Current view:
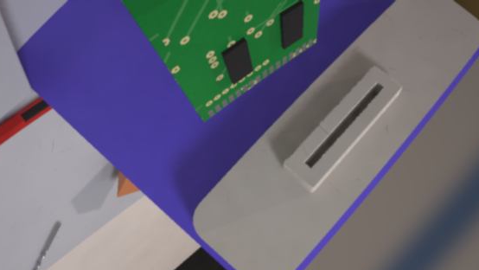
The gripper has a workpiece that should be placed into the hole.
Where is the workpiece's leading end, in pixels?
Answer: (259, 78)

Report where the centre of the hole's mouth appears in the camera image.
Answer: (346, 122)

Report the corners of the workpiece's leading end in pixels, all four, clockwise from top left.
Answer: (200, 117), (311, 38), (315, 43), (204, 122)

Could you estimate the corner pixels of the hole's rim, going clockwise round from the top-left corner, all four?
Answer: (377, 81), (384, 86), (311, 168), (304, 162)

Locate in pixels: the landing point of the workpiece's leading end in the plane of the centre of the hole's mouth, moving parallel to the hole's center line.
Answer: (262, 113)

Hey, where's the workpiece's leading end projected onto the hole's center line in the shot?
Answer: (359, 89)

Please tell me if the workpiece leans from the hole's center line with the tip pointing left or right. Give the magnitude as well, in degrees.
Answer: right, 1°

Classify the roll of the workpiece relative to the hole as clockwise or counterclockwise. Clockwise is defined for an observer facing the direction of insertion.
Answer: clockwise

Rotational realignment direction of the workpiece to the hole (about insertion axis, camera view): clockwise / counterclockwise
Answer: counterclockwise

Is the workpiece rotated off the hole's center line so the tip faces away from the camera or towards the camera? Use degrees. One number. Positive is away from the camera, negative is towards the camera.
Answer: 6

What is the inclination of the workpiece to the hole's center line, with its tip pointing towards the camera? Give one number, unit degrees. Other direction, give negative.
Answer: -6

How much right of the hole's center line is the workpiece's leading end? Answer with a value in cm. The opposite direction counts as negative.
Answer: -2.45

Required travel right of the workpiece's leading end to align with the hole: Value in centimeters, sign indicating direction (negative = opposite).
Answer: 2.45
